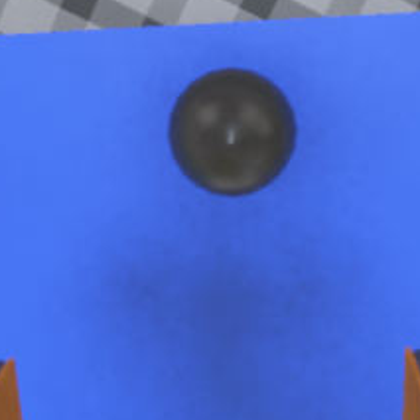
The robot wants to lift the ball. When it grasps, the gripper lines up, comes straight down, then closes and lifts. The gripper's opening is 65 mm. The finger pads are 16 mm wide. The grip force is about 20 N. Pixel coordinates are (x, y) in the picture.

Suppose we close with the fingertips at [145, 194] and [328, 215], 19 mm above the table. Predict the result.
A finger catches its edge, and pushes it aside.
